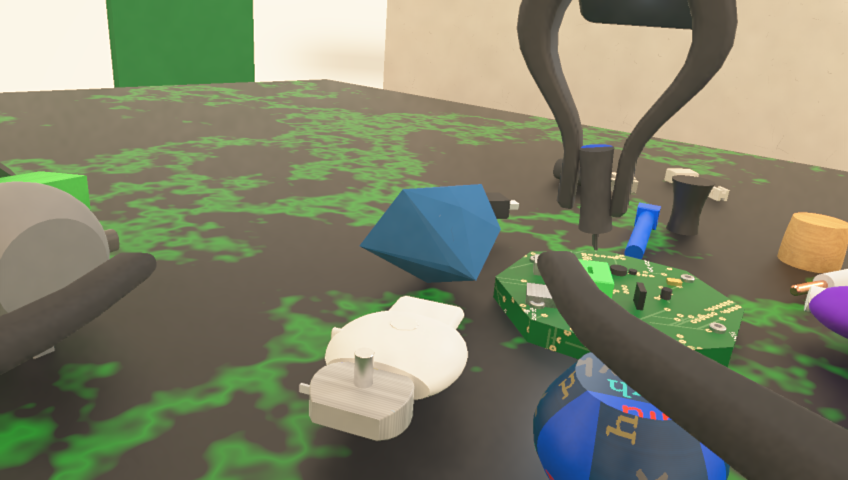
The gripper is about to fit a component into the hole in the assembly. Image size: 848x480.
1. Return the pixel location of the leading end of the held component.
[595, 247]
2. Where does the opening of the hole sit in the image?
[590, 269]
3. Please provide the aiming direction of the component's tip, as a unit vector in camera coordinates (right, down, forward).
[0.08, 0.94, 0.33]
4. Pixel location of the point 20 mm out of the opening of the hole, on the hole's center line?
[600, 212]
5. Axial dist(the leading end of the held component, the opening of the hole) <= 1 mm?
no
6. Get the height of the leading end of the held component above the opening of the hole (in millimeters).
7.9 mm
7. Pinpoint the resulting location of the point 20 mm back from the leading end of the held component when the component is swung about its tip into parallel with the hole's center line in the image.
[605, 187]
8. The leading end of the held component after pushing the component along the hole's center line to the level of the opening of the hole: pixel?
[591, 269]
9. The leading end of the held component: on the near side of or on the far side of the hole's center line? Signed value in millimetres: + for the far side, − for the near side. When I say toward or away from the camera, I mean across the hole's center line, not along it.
0.1
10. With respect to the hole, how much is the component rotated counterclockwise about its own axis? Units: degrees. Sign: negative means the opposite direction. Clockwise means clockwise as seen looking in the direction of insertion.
3.1
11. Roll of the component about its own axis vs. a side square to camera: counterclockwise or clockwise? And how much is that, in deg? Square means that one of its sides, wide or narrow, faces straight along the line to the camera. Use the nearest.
counterclockwise, 8.6 degrees
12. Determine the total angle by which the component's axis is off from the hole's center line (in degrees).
8.6 degrees
